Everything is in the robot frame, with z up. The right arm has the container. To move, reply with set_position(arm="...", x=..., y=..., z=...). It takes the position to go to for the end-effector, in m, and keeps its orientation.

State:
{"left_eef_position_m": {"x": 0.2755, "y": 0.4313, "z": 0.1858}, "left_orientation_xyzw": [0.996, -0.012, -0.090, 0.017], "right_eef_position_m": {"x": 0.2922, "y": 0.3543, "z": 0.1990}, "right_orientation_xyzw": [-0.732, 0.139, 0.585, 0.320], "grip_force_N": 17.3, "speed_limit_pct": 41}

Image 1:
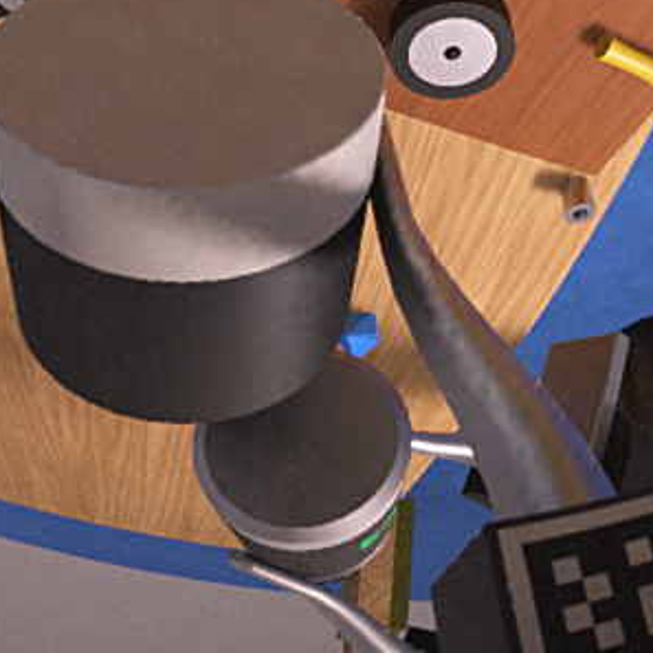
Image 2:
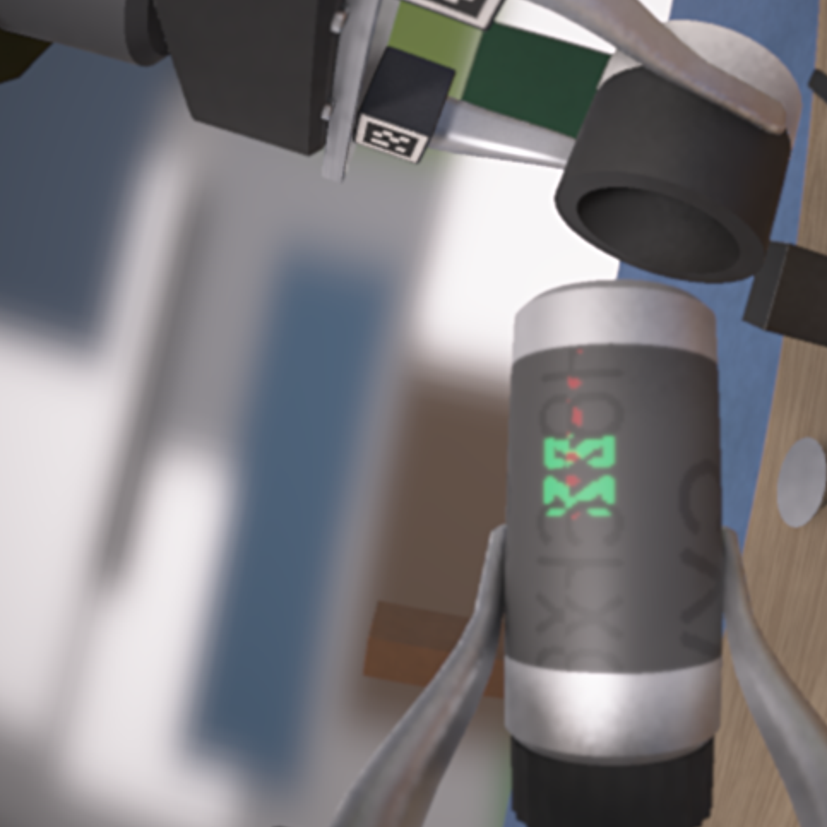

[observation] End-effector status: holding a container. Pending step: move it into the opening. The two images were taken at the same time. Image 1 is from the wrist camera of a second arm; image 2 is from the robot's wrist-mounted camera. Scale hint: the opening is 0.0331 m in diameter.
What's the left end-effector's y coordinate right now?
0.4313 m
